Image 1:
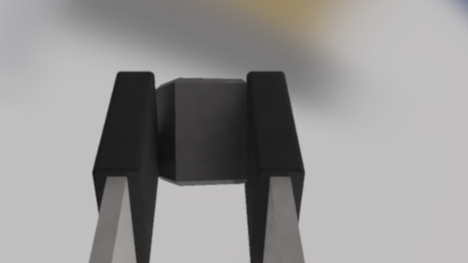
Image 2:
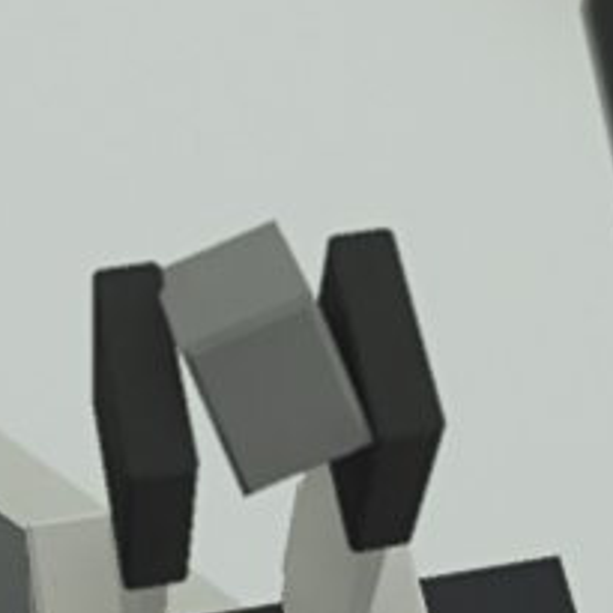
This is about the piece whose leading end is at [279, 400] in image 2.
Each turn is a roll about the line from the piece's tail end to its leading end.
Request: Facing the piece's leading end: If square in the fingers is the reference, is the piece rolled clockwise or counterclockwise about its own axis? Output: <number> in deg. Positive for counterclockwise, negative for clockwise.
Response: +17
